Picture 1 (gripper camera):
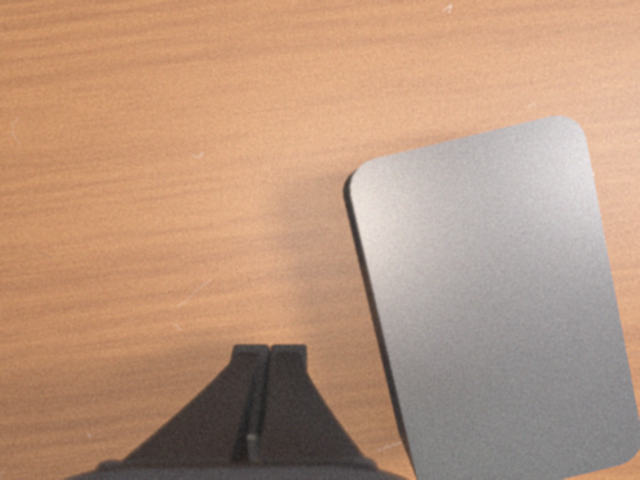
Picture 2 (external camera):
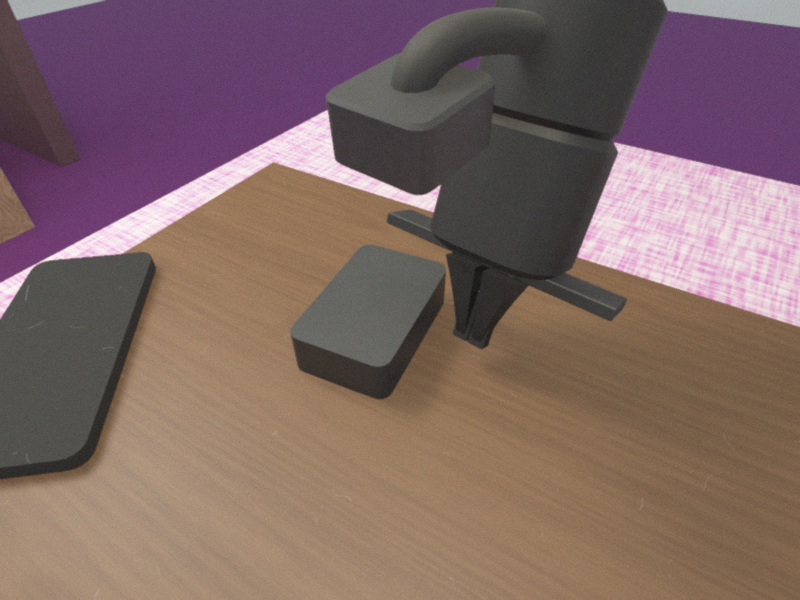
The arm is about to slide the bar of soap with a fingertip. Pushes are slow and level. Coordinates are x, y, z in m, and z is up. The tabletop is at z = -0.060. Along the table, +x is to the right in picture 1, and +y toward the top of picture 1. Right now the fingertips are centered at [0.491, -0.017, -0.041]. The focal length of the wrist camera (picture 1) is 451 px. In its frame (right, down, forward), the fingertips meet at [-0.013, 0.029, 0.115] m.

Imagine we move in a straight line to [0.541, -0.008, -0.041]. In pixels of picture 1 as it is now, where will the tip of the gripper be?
[466, 319]

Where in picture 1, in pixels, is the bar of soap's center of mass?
[480, 305]

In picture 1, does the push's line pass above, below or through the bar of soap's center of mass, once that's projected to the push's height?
Through it

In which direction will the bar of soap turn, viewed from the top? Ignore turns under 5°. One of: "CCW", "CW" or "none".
none
